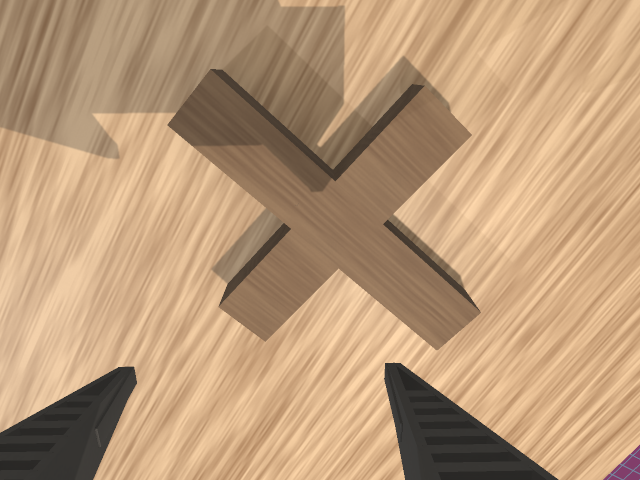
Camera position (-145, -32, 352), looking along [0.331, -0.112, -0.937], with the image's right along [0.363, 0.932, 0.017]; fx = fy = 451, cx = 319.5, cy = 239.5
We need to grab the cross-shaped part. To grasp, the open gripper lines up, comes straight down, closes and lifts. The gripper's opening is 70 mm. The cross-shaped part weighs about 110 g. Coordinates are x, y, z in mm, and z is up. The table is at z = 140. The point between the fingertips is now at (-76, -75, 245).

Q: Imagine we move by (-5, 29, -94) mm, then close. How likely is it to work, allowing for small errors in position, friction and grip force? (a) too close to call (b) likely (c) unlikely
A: b
